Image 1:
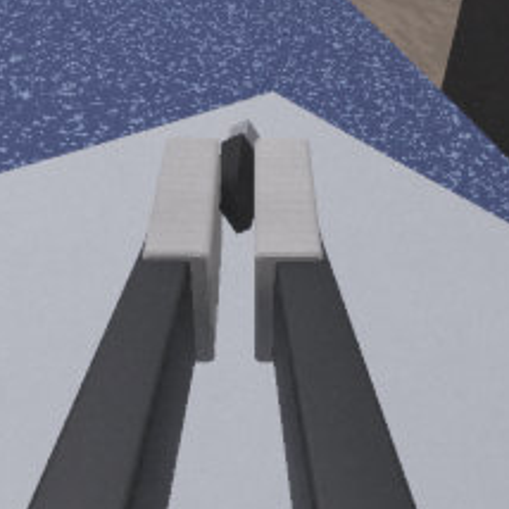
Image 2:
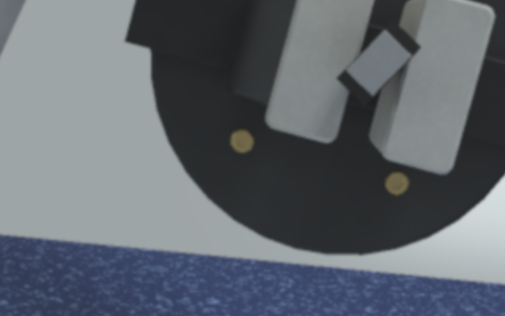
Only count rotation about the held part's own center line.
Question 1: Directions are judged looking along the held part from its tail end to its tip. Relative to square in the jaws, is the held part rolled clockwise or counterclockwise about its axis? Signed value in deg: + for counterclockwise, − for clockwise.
29
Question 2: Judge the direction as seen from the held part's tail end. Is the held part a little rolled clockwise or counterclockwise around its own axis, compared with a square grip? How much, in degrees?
29 degrees counterclockwise
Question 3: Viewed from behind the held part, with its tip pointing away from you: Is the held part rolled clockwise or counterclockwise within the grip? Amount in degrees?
29 degrees counterclockwise
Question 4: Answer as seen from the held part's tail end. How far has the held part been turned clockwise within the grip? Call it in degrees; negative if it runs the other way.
-29
